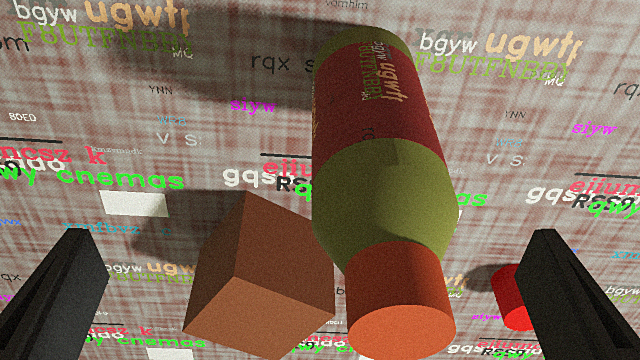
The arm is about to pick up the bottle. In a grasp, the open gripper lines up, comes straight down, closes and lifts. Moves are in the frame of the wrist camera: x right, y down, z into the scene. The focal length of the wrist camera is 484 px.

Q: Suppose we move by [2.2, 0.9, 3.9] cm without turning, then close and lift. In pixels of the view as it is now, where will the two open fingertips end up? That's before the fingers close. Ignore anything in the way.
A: [236, 263] and [543, 263]

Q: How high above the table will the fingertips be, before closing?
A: 11.1 cm

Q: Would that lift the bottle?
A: Yes.

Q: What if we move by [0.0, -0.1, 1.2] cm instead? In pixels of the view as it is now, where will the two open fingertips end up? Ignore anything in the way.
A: [123, 239] and [502, 240]

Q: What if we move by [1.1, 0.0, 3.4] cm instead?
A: [194, 235] and [513, 235]

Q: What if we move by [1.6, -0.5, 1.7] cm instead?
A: [195, 224] and [559, 224]

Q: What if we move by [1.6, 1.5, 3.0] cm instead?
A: [207, 289] and [535, 288]

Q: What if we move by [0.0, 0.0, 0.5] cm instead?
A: [110, 249] and [513, 249]

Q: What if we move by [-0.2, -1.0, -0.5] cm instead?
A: [80, 207] and [524, 208]

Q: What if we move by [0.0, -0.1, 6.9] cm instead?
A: [188, 220] and [442, 220]
